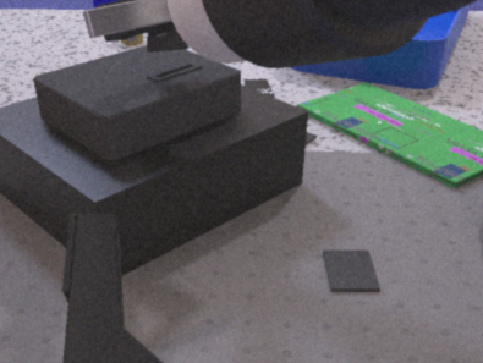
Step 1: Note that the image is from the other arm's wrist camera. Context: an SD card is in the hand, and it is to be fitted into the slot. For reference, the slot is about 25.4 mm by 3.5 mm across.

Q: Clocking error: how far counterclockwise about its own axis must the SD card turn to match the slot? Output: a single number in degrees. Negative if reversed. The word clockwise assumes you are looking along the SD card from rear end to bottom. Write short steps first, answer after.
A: Across its bottom, its midline runs from (147, 52) to (187, 48)
Matched to the slot, that would run from (150, 53) to (185, 47)
So it's rolled about 12° clockwise
Final answer: 12
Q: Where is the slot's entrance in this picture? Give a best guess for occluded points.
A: (174, 70)
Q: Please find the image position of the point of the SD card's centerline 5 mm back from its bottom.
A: (168, 40)
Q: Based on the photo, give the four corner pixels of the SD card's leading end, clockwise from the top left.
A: (146, 51), (186, 48), (188, 49), (148, 52)
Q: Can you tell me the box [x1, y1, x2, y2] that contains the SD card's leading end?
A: [146, 48, 188, 52]
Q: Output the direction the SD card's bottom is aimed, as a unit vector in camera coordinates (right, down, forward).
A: [-0.09, 0.80, 0.59]
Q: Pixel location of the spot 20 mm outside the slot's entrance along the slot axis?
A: (172, 33)
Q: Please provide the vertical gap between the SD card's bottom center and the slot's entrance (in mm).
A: 11.6 mm
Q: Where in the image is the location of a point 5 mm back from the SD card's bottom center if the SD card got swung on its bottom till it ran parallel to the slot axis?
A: (167, 40)
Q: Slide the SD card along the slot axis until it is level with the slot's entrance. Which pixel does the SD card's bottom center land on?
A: (169, 71)
